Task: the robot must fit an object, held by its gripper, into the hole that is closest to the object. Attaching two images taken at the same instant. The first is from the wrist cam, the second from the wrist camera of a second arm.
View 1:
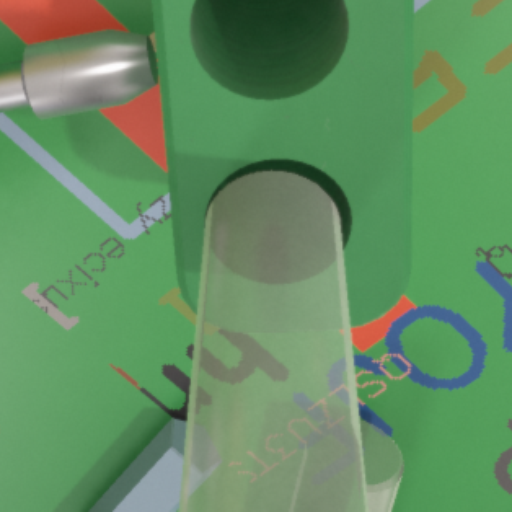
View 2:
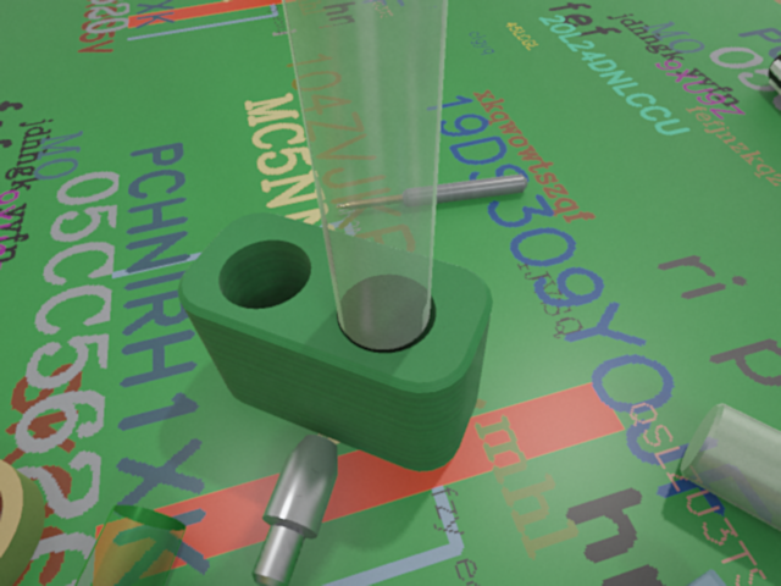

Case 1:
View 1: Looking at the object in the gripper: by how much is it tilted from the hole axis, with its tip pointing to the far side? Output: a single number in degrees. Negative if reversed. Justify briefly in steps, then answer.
If it were straight, the object would be seen about 33° from end-on
It's seen about 35° from end-on
Its back end leans 35 - 33 = 2° to the far side, so its tip points to the near side
Final answer: -2
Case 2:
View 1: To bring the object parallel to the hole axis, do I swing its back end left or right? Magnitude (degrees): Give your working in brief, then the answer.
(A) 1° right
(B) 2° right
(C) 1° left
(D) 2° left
Tip at x=272, y=224
50 mm back along its center line: x=273, y=467
If it were straight, that would be at x=286, y=455
The difference has a component of 13.6 px left
At about 8.27 px/mm, that's 13.6 / 8.27 = 1.6 mm
Its back end leans asin(1.6 / 50) = 2° that way, so its tip points right
Final answer: B
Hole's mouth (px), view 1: x=278, y=223
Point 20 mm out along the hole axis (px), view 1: x=283, y=298
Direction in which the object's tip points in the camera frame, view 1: [0.04, -0.42, 0.91]
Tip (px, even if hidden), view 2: x=383, y=312
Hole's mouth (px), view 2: x=386, y=311
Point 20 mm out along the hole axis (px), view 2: x=381, y=254
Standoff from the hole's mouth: 0.6 mm
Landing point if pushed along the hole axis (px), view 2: x=384, y=314
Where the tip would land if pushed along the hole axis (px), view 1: x=272, y=222
